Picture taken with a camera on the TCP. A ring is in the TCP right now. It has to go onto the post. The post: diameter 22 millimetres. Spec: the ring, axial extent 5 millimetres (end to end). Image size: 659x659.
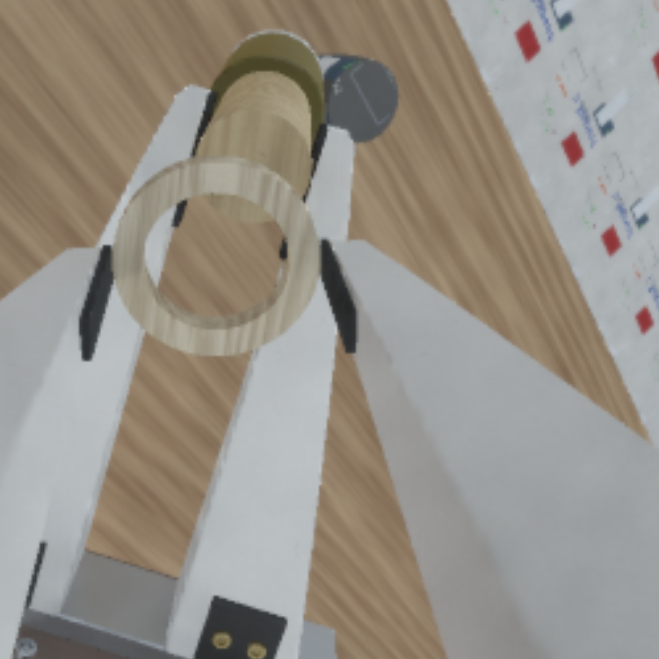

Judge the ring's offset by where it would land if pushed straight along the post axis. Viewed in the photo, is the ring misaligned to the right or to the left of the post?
Left

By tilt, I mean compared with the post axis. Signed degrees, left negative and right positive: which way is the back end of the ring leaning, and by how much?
+6°

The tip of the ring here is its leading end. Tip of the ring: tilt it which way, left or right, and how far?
6° to the right

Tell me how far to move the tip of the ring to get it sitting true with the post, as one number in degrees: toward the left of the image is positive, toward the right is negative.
-6°

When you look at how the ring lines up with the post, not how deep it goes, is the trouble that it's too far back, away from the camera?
Yes

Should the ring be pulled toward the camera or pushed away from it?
pulled
